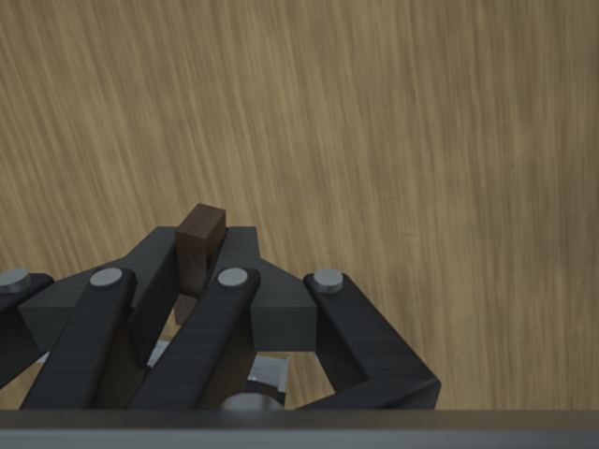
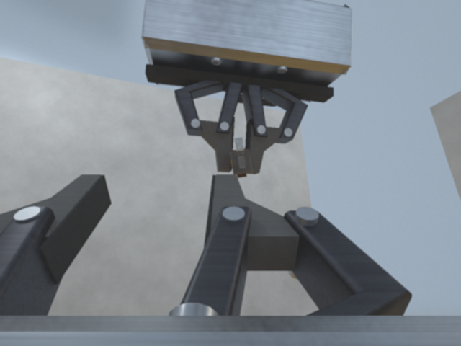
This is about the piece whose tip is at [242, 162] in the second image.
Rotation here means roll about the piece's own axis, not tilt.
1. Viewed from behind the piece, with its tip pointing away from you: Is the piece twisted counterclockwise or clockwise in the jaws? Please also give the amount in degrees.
clockwise, 13 degrees
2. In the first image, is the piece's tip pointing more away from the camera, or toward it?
away
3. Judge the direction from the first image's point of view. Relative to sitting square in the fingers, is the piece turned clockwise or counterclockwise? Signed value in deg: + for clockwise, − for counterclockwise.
13
